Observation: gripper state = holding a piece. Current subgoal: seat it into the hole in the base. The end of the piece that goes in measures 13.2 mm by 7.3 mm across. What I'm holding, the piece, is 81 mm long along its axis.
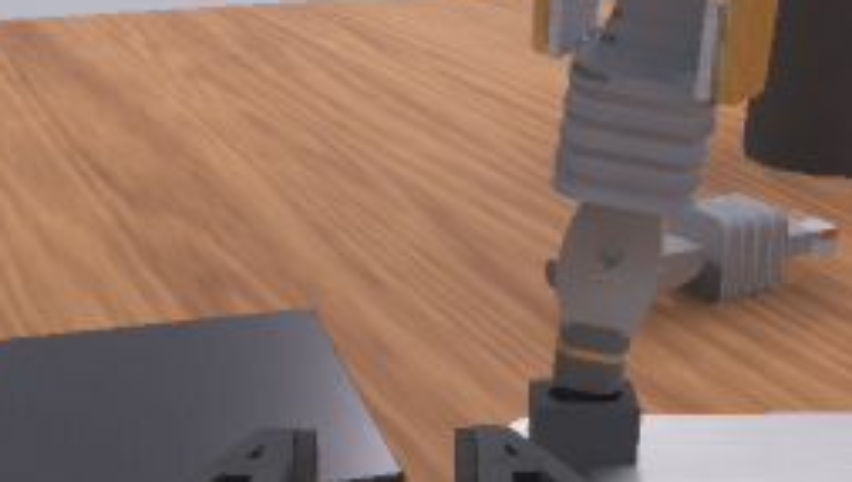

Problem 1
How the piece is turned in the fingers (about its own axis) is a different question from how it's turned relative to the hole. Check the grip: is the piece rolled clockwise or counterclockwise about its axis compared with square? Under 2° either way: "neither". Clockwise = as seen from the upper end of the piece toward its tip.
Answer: Counterclockwise

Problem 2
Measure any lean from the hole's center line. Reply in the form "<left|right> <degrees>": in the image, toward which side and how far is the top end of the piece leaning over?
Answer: right 6

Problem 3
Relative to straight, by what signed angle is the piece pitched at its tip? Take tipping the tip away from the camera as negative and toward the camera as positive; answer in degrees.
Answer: -9°

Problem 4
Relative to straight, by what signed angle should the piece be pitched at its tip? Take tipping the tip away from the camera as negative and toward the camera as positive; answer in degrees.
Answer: +9°

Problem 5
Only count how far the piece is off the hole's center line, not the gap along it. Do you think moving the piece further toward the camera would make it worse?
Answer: No

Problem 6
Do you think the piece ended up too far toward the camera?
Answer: No
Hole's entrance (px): (584, 393)
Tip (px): (585, 381)
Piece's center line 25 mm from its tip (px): (609, 262)
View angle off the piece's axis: 56°
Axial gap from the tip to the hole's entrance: 1.2 mm
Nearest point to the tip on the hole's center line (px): (584, 387)
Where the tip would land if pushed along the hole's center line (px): (585, 386)
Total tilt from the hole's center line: 11°
